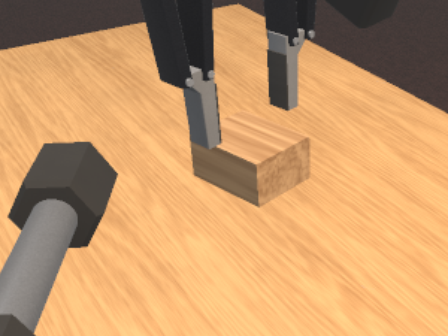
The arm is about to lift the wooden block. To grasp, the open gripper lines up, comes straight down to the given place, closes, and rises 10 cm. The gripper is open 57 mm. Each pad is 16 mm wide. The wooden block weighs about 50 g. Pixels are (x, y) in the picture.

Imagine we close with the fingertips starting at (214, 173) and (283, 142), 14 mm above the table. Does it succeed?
Yes
